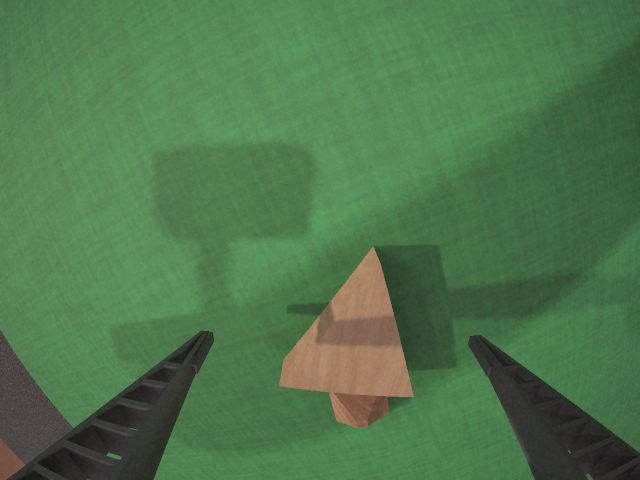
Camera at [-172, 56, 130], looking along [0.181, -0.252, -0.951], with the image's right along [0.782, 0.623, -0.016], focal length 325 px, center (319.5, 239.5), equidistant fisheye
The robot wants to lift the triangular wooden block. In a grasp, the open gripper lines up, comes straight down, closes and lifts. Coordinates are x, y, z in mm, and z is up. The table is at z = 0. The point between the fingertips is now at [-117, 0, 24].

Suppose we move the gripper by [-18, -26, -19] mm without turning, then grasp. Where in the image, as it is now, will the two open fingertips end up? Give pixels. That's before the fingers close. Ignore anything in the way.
[171, 324] and [389, 335]

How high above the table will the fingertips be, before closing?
4 mm

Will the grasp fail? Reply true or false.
true
